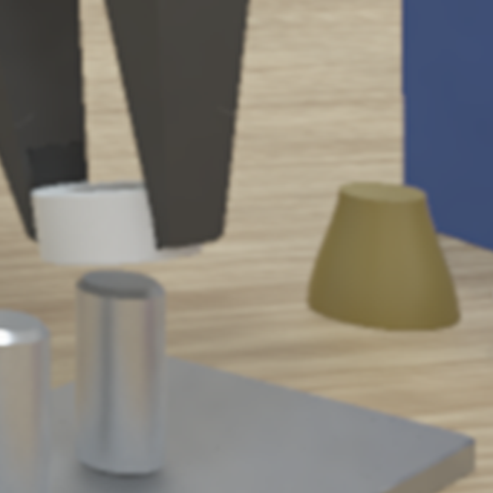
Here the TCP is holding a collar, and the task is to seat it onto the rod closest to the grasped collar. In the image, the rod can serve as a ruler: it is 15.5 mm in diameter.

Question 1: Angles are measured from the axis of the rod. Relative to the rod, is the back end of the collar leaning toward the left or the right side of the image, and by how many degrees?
Toward the left side, 8 degrees

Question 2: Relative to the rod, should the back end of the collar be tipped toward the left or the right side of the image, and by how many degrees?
Toward the right side, 8 degrees

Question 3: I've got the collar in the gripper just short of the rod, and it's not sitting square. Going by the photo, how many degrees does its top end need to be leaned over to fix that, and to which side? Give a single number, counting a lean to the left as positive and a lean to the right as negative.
-8°

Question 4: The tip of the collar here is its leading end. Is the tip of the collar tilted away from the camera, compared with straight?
No

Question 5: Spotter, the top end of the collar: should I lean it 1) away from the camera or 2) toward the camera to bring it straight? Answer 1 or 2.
2

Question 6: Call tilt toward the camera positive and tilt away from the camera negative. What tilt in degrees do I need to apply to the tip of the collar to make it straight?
-8°
